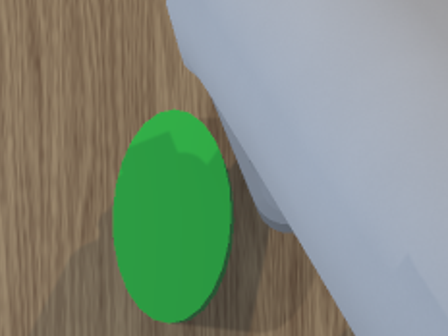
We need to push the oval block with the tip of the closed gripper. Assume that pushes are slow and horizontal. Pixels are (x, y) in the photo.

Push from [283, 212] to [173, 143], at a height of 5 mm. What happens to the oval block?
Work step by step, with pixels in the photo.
In the photo, it goes mostly left.
The center of mass is at [174, 217].
The push's line passes above the center of mass.
Pushing left, above the center of mass, turns it counterclockwise.
Answer: It slides, and turns counterclockwise by about 35° (seen from above).
